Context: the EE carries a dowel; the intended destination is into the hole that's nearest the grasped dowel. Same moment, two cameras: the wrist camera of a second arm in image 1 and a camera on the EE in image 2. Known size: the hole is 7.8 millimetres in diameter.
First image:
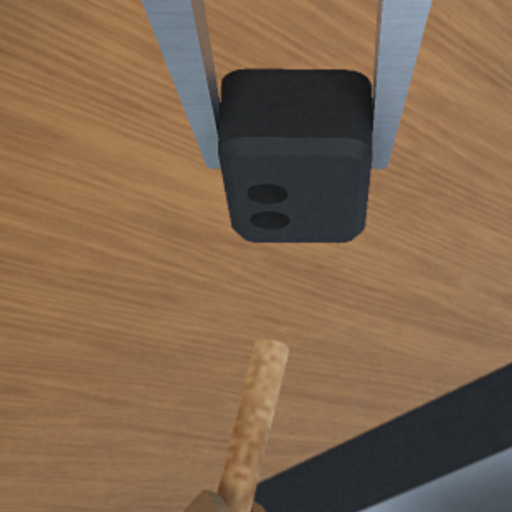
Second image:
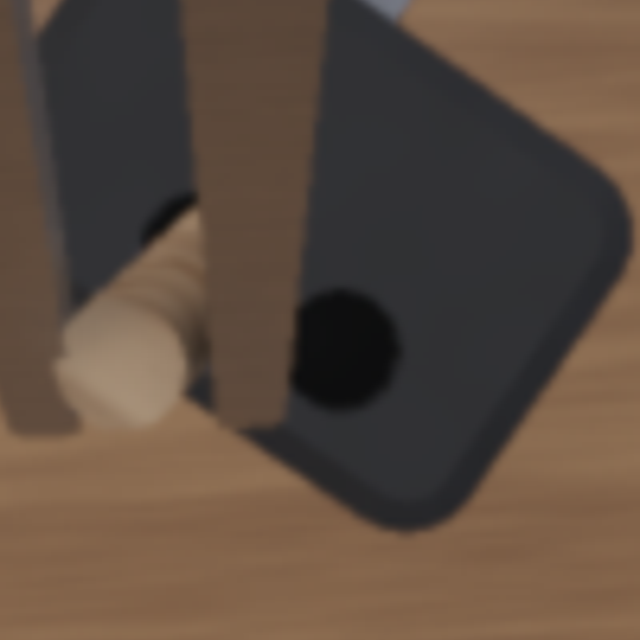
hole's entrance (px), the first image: (267, 194)
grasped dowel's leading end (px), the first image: (272, 345)
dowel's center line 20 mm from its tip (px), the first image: (245, 453)
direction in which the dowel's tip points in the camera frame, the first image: [0.20, -0.91, 0.36]
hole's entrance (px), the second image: (200, 253)
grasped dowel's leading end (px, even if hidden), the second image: (235, 246)
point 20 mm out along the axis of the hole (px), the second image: (194, 249)
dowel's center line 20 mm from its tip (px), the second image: (180, 303)
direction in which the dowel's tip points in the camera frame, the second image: [0.11, -0.34, 0.94]
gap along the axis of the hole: 29 mm
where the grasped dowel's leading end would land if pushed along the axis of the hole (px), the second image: (239, 252)
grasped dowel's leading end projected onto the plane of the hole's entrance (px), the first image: (275, 199)
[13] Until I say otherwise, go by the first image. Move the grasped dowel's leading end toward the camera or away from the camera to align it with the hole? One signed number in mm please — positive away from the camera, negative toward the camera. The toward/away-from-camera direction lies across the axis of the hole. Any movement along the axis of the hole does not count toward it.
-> -2
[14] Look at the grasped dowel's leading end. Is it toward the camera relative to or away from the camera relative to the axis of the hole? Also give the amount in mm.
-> 2 mm away
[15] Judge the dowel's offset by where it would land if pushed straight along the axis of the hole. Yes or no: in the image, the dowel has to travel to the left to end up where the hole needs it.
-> Yes
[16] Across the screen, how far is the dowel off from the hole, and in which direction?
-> 2 mm to the right
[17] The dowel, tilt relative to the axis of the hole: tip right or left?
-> right
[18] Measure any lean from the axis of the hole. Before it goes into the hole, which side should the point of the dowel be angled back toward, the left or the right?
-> It should be angled back toward the left.
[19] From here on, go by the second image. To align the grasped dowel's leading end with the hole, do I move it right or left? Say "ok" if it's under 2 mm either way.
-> left
